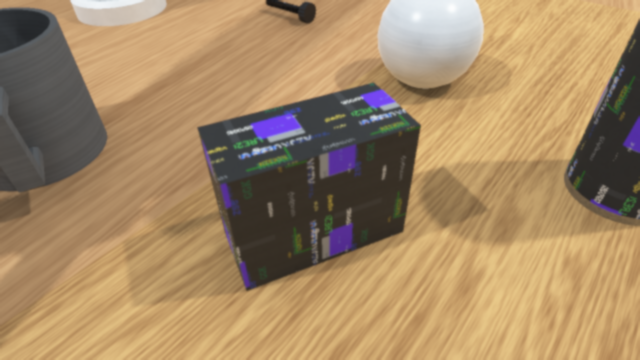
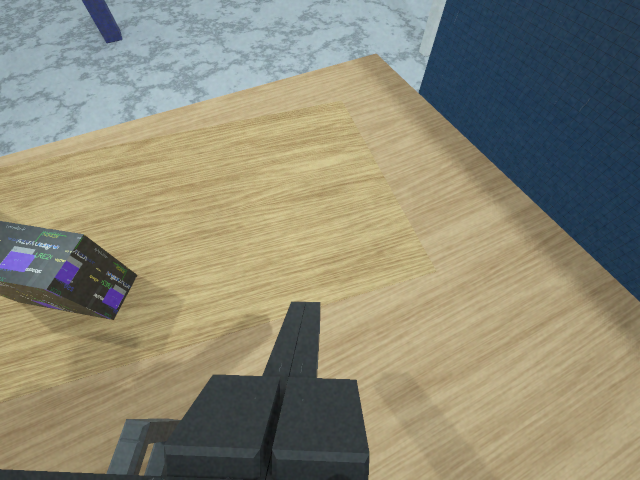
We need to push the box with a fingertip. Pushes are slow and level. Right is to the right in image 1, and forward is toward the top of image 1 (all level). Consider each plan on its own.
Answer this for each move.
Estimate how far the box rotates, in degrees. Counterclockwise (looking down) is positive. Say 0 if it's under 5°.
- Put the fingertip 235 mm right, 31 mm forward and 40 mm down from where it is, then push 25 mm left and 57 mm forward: 58
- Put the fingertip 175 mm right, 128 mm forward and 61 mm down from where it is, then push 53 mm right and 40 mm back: -28
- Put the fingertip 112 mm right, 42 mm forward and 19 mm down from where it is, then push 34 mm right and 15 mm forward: 0
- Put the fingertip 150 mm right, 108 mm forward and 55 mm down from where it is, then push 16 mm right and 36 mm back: 16
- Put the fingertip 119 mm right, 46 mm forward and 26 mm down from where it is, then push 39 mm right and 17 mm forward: 0
